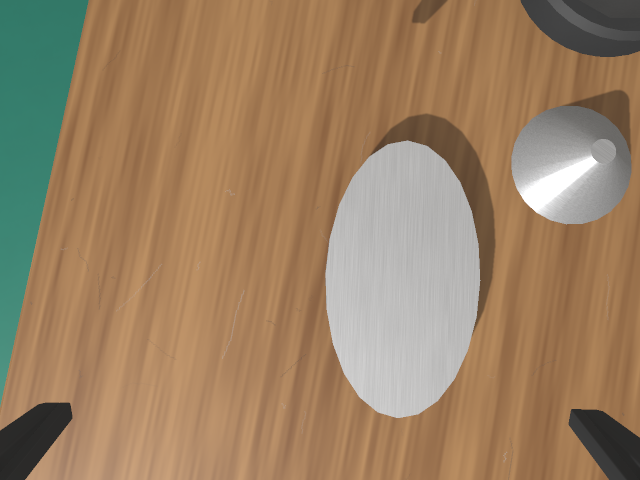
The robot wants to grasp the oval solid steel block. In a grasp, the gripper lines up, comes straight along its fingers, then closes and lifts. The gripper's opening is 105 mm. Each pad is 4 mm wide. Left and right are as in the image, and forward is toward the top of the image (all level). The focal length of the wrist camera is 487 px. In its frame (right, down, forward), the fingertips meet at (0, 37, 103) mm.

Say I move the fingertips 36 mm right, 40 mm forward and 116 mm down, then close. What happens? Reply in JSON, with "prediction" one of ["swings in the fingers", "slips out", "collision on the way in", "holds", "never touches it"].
{"prediction": "holds"}
